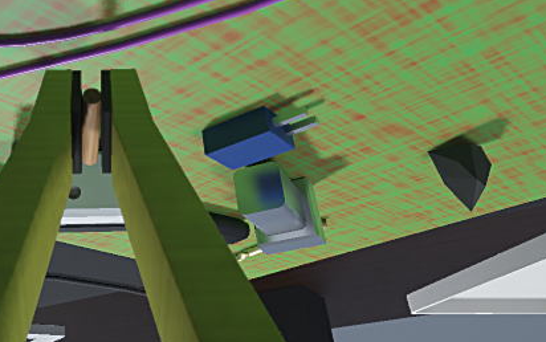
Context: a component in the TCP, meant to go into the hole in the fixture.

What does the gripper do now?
Move the component 4.8 mm left and 5.9 mm to the far side. Then guide it straight in.
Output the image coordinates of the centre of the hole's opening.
(73,192)
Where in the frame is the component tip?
(89,157)
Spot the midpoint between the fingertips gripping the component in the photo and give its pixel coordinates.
(91,100)
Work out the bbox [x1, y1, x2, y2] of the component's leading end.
[81, 150, 97, 165]
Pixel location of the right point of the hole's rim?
(81,192)
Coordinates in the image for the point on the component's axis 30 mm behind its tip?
(91,98)
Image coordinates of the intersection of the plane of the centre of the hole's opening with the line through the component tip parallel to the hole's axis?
(89,209)
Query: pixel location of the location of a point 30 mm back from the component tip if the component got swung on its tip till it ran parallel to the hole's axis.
(90,98)
